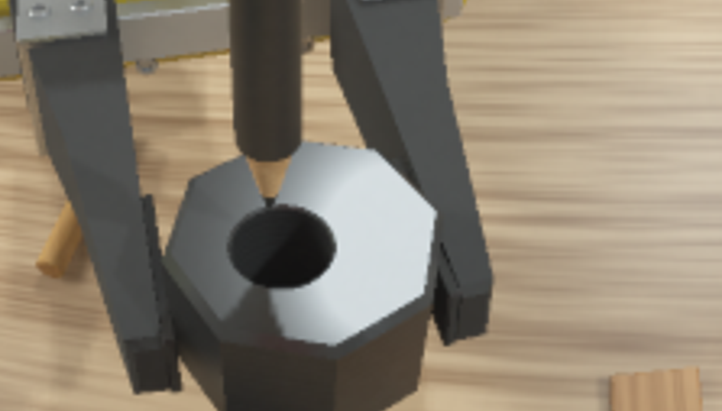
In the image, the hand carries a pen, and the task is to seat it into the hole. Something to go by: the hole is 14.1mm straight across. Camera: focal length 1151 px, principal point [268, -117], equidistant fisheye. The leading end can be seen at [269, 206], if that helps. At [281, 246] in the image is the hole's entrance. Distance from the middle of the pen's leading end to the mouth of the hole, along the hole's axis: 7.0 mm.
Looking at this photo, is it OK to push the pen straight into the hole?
Yes. It's lined up and straight, so slide it straight in.
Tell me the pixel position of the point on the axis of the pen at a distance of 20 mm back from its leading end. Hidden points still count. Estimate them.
[267, 104]
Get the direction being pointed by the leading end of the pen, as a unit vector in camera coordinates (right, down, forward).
[0.01, 0.82, 0.57]
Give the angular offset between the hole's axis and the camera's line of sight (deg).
37
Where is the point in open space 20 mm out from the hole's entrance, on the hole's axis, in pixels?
[280, 150]
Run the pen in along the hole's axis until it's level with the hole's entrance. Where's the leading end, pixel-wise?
[270, 238]
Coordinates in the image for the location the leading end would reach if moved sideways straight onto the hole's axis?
[281, 214]
